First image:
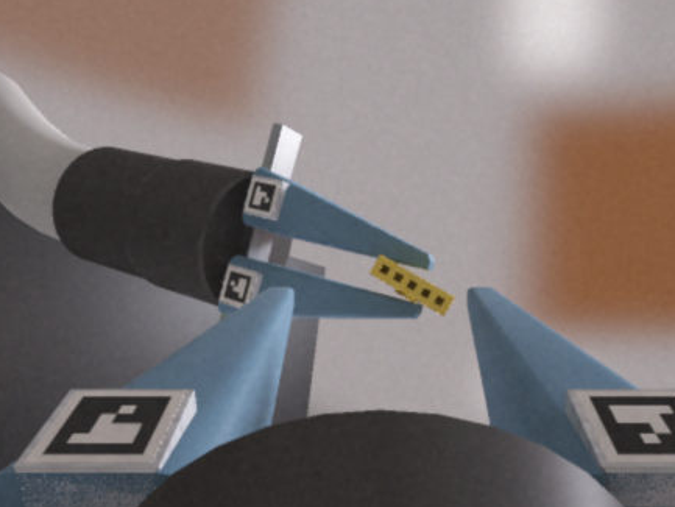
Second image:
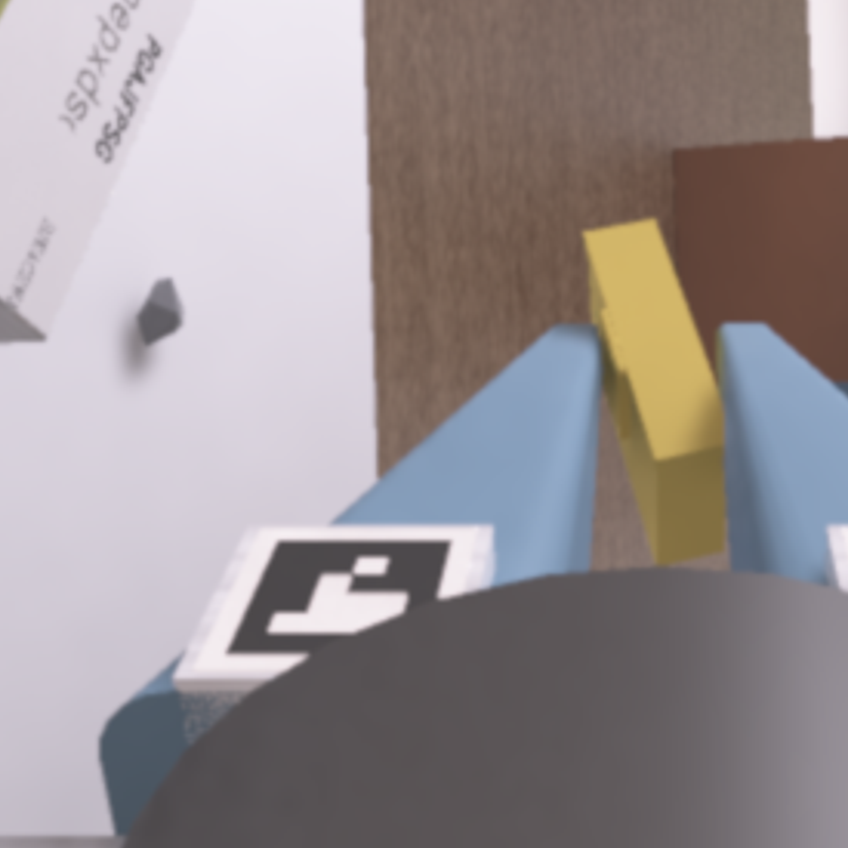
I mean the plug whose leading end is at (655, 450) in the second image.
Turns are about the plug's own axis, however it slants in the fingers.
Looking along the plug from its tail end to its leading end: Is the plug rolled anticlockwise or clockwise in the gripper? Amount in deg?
15° anticlockwise
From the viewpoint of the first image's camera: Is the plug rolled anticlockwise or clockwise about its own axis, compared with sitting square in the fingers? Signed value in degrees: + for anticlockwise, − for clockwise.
-15
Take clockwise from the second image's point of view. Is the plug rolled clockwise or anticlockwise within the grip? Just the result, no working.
Anticlockwise
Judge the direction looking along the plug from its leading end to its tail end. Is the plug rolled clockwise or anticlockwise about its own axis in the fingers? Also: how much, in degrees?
15° clockwise
